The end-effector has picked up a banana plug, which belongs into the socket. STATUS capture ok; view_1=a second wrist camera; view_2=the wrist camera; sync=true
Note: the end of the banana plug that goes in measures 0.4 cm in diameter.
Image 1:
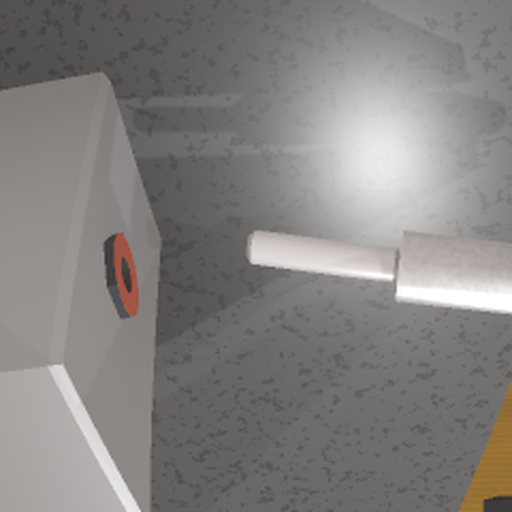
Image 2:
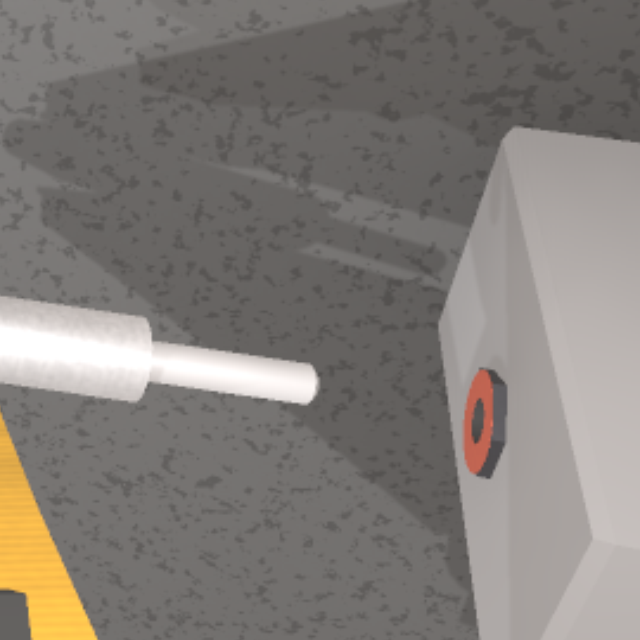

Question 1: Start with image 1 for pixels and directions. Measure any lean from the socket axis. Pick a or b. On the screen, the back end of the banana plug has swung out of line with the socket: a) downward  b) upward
a

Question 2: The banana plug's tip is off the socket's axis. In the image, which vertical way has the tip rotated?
Up

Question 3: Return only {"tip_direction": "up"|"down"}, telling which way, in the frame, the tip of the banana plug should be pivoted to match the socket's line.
{"tip_direction": "down"}

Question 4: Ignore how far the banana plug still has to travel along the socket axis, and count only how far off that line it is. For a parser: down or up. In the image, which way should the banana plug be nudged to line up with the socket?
down

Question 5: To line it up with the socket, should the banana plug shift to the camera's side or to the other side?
the camera's side

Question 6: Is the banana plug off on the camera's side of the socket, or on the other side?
the other side

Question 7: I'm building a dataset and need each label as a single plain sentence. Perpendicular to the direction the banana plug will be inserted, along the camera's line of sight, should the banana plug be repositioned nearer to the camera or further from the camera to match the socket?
It should be repositioned nearer to the camera.

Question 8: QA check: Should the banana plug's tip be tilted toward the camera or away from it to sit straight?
The tip should be tilted 3° toward the camera.

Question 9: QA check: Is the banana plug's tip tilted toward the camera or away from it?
The tip is tilted 3° away from the camera.

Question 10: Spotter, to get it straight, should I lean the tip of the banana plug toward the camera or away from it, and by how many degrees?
Toward the camera, 3°
